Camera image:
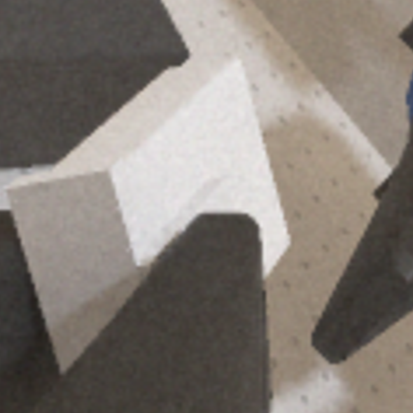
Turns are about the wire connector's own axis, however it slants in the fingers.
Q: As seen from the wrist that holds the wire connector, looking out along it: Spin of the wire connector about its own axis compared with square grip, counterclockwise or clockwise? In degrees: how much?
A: Counterclockwise, 11 degrees
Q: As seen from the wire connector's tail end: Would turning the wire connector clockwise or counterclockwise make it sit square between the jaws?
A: Clockwise
